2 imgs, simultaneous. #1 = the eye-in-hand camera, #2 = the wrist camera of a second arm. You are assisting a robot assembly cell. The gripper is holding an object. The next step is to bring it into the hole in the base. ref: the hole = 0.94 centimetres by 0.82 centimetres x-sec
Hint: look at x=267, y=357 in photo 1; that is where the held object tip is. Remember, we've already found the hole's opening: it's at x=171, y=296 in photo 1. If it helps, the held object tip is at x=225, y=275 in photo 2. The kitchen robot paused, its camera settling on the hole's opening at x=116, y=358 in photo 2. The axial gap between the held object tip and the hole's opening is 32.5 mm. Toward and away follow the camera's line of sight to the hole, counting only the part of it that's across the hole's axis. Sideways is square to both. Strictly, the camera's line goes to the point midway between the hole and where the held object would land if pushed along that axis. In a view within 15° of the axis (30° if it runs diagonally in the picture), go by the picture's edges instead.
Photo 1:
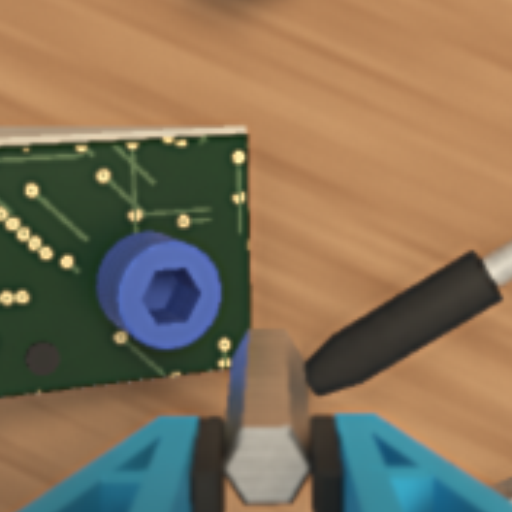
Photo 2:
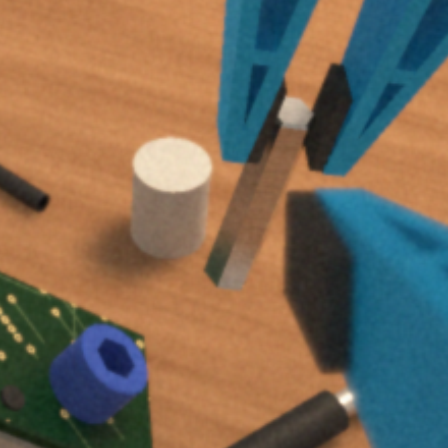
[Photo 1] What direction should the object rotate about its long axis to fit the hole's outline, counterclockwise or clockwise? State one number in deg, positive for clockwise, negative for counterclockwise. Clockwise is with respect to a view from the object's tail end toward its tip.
0
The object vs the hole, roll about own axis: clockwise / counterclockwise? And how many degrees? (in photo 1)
0 degrees
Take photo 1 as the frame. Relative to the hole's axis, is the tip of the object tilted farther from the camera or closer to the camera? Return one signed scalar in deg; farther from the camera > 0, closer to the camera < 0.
20
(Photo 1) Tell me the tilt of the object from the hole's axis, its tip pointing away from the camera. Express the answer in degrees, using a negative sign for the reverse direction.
20
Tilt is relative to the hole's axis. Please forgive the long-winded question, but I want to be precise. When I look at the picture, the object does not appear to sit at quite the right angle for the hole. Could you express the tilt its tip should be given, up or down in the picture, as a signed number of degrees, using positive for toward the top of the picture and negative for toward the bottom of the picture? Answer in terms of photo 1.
-12°
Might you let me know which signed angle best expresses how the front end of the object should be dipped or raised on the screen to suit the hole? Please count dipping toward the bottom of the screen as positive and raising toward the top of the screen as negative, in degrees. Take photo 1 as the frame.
+12°
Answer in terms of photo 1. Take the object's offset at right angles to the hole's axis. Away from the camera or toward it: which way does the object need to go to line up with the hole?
toward
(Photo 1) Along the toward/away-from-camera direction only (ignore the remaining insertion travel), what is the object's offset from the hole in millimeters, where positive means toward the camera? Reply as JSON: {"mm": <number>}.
{"mm": -2.0}
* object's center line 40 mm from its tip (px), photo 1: x=267, y=463
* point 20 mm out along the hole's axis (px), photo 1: x=221, y=323
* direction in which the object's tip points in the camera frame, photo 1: [0.01, -0.23, 0.97]
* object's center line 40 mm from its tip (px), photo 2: x=289, y=116
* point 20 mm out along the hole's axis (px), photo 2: x=178, y=302
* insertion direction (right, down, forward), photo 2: [-0.56, 0.62, 0.55]
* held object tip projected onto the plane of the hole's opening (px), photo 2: x=121, y=367
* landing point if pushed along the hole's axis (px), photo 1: x=178, y=308
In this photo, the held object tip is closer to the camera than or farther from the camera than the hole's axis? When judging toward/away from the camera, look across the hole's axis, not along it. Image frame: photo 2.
closer
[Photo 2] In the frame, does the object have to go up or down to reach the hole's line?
It has to go up in the frame.
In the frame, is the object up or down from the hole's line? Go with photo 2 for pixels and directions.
It's down from the line in the frame.
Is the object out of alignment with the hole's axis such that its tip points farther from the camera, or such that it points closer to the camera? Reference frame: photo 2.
farther
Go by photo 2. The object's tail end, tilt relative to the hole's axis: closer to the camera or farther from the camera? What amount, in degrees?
closer, 15 degrees
